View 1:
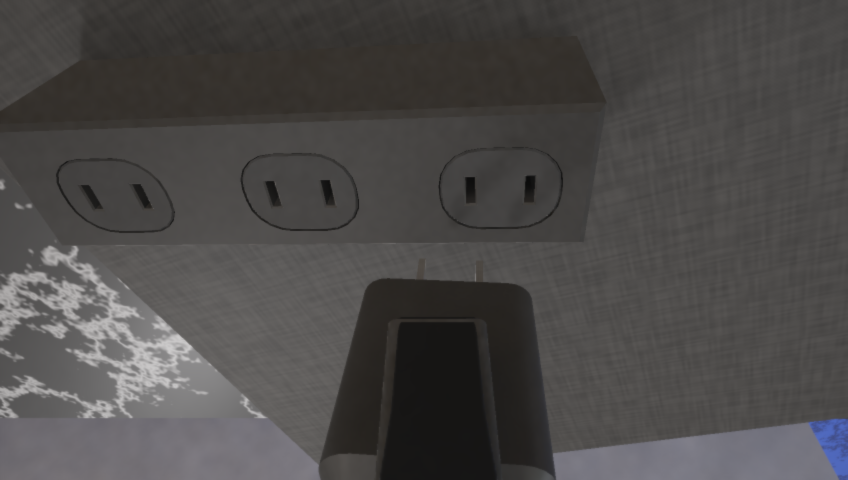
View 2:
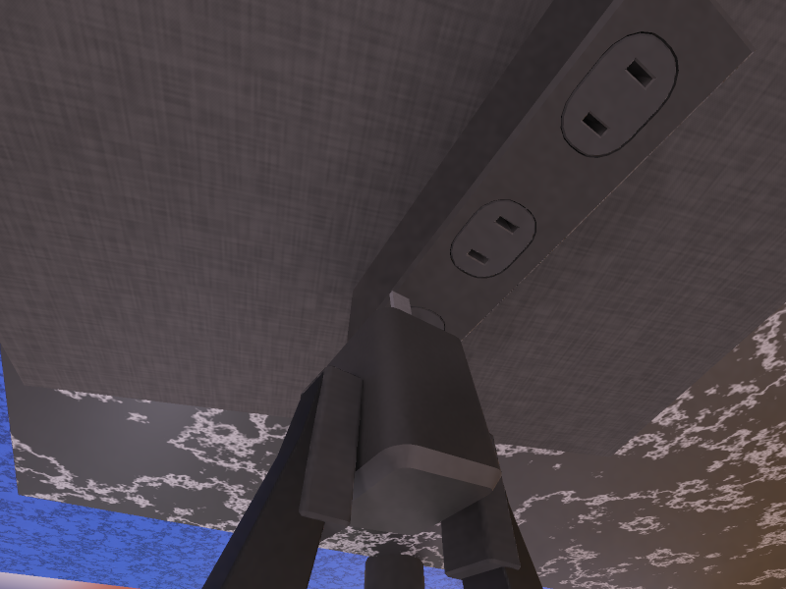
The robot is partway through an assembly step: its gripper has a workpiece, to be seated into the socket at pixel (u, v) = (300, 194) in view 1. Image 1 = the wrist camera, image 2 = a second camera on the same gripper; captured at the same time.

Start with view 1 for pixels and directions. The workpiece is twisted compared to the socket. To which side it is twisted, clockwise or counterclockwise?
Clockwise
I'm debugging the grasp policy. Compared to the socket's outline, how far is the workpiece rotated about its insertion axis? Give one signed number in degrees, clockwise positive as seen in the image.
3.1°
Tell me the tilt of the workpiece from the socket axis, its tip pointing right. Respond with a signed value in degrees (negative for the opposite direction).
1.3
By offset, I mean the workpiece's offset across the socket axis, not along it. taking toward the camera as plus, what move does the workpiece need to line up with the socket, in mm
+5.4 mm
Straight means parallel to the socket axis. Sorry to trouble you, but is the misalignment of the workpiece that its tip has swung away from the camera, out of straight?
Yes
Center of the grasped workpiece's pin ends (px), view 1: (450, 269)
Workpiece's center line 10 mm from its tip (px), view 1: (448, 299)
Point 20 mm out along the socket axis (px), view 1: (273, 253)
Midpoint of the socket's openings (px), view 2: (492, 241)
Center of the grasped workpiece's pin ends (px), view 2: (387, 308)
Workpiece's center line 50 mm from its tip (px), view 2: (404, 467)
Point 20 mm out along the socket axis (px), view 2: (511, 279)
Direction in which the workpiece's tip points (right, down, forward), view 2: [-0.08, -0.63, 0.77]
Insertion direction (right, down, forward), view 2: [-0.02, -0.60, 0.80]
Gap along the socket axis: 7.2 mm
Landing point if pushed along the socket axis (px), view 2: (387, 295)
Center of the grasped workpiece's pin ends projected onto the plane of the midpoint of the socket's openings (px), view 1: (451, 248)
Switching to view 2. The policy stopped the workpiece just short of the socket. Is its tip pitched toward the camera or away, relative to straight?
Its tip is pitched toward the camera.
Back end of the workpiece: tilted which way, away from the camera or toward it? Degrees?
Away from the camera, 3.3°
